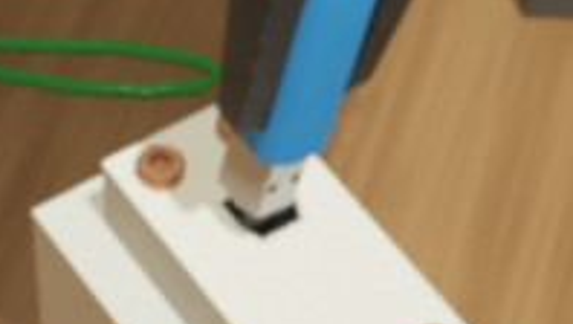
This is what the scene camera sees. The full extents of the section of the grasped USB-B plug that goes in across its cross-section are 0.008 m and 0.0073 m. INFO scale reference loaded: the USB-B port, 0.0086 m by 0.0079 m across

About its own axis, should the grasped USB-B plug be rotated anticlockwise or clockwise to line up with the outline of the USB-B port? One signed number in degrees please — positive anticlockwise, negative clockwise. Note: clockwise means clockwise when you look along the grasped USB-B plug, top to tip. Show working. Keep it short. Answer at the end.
Across its tip, its midline runs from x=242, y=170 to x=275, y=211
Matched to the USB-B port, that would run from x=242, y=170 to x=275, y=211
So it's rolled about 0°
Answer: 0
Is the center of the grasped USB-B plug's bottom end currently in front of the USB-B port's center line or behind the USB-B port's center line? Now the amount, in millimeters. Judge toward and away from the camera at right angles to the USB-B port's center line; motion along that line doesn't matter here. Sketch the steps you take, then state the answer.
Tip at x=258, y=190, USB-B port at x=264, y=208
Gap along the axis ≈ 7.1 mm
Pushed straight in, it lands at x=256, y=224
Its miss has a component of 16.0 px toward the viewer
Scale that way ≈ 6.26 px/mm
Offset = 16.0 / 6.26 = 2.6 mm
Answer: In front, 2.6 mm
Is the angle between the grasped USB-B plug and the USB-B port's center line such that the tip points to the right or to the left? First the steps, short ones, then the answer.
Tip at x=258, y=190
30 mm back along its center line: x=307, y=29
If it were straight, that would be at x=269, y=31
The difference has a component of 38.3 px to the right
At about 8.81 px/mm, that's 38.3 / 8.81 = 4.3 mm
Its top leans asin(4.3 / 30) = 8° that way, so its tip points to the left
Answer: Left
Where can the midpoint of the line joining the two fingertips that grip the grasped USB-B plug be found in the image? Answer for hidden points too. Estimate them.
x=292, y=100
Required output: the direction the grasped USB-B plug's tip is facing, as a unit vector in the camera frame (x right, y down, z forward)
[-0.16, 0.60, 0.79]
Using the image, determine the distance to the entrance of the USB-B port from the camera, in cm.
26.4 cm
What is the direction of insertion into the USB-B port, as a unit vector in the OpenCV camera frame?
[-0.01, 0.59, 0.81]
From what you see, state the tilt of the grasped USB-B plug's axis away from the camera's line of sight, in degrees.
40 degrees
